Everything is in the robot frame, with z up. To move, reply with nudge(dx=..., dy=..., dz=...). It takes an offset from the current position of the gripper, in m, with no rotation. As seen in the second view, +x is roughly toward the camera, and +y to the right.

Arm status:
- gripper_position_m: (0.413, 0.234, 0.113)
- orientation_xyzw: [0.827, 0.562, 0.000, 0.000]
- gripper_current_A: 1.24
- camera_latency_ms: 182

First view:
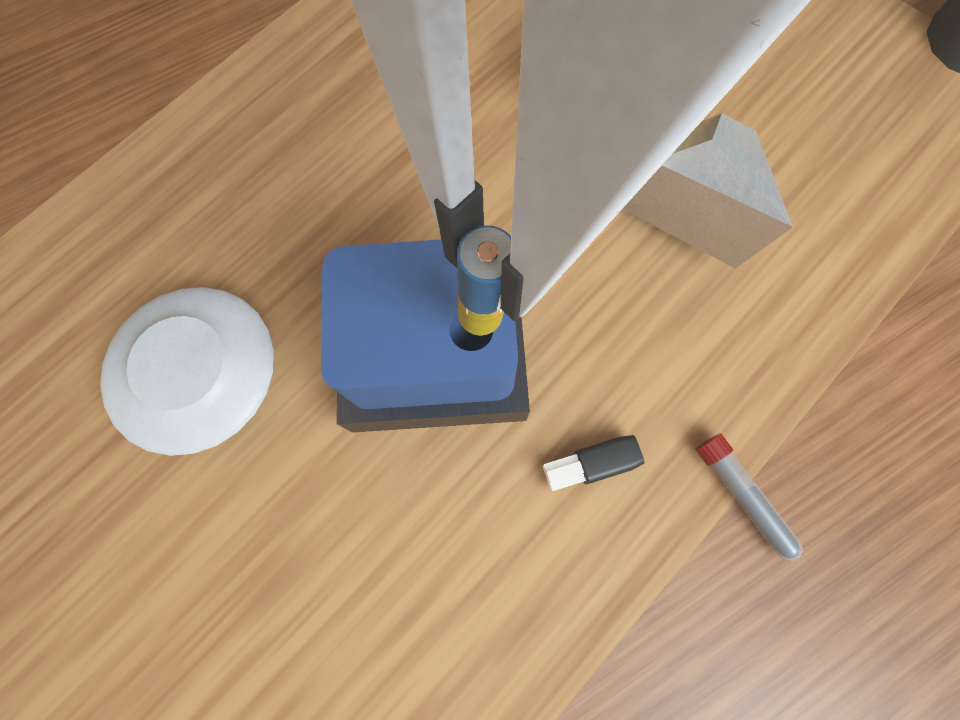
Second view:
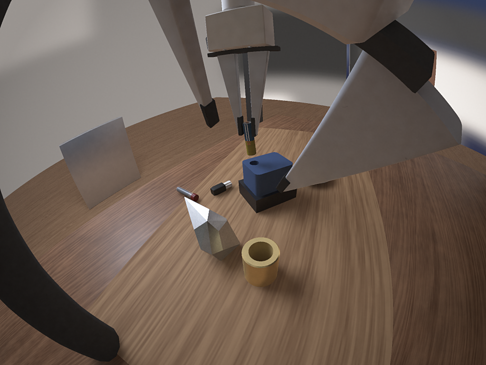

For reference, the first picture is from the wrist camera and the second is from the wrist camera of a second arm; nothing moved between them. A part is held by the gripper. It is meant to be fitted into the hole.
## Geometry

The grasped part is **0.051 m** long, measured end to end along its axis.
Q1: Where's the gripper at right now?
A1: (0.413, 0.234, 0.113)
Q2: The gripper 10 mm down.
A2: nudge(dx=0.000, dy=0.000, dz=-0.010)
